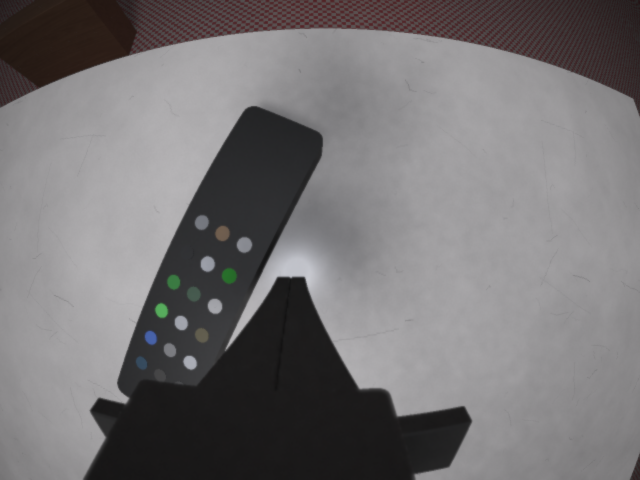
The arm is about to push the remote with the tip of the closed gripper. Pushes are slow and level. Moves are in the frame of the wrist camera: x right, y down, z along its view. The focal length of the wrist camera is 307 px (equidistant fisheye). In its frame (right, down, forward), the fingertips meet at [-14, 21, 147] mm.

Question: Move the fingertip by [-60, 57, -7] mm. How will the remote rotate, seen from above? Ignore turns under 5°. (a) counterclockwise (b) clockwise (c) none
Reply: b

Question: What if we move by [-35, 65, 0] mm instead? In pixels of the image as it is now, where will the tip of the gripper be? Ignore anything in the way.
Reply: [230, 398]

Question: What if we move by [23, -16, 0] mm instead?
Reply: [339, 249]
